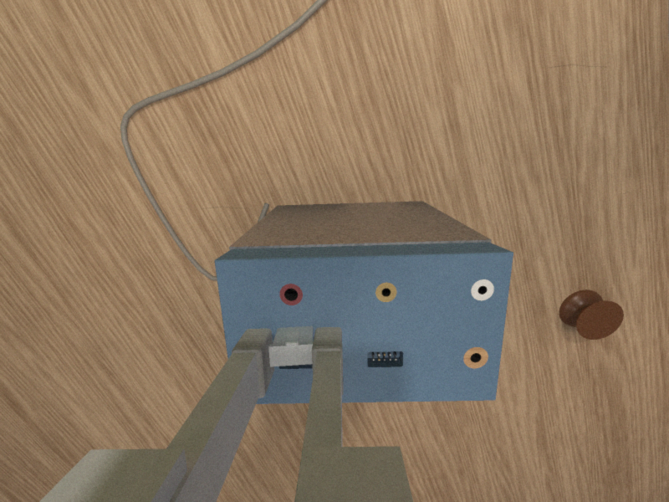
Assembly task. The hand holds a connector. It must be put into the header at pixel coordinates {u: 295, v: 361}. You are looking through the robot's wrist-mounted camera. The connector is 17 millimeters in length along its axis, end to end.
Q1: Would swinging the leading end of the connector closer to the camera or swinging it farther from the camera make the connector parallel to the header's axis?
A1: Closer
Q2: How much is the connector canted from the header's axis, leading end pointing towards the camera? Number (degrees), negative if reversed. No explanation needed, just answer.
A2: -6
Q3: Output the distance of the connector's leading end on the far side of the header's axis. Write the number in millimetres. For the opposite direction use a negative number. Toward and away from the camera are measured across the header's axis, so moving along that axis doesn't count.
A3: -13.4
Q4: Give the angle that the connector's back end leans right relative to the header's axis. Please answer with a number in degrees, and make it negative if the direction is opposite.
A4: 3
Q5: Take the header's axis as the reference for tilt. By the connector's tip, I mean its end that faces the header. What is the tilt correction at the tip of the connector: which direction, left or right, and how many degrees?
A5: Right, 3°
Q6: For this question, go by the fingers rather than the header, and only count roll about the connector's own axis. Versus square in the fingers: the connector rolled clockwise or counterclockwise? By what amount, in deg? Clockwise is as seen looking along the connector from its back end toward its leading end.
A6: 0°
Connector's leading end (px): [295, 334]
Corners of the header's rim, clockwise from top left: [277, 353], [313, 353], [314, 368], [279, 369]
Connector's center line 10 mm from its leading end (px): [293, 345]
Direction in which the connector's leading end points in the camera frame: [-0.06, -0.16, 0.99]
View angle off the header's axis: 36°
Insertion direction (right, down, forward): [0.01, -0.24, 0.97]
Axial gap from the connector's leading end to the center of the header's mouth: 1.0 mm
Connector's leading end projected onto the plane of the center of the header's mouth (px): [296, 333]
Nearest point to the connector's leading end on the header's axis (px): [295, 362]
